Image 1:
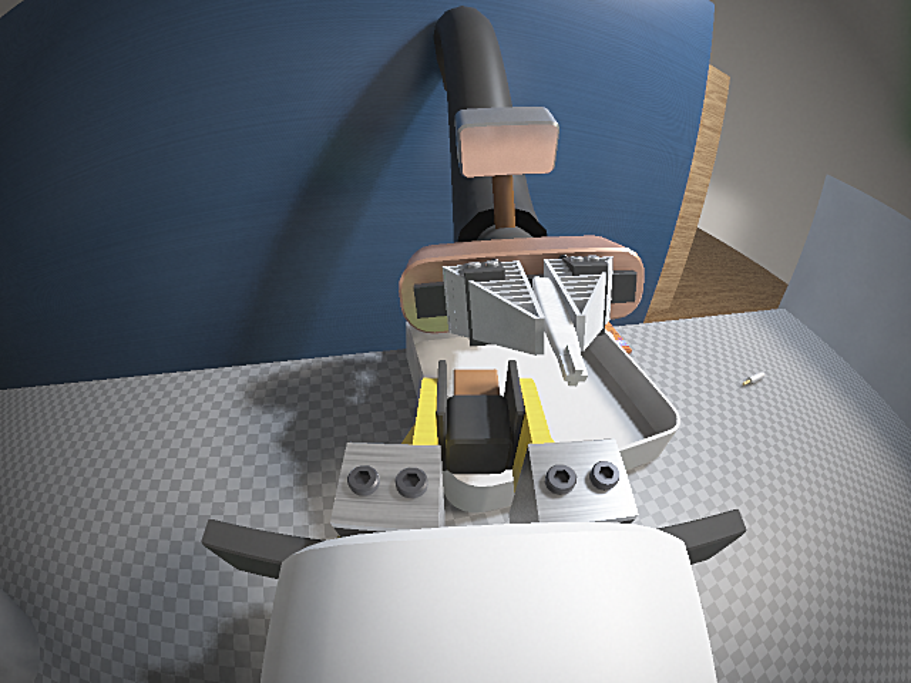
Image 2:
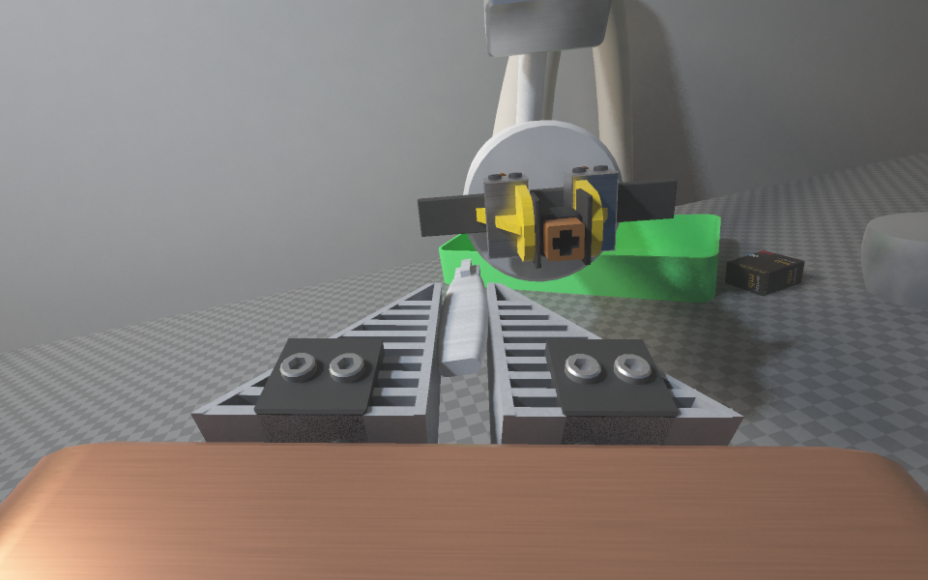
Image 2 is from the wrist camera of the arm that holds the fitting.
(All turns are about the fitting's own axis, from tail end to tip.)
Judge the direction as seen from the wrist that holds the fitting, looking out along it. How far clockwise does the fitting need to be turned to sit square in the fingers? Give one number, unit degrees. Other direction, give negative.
10
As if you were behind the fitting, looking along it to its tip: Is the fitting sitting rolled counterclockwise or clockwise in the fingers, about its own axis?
Counterclockwise
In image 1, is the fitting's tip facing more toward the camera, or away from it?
Toward
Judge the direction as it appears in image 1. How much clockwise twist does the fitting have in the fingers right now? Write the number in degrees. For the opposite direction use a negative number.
10
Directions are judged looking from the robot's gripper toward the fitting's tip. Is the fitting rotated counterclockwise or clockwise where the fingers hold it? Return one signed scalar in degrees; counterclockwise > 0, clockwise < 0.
10
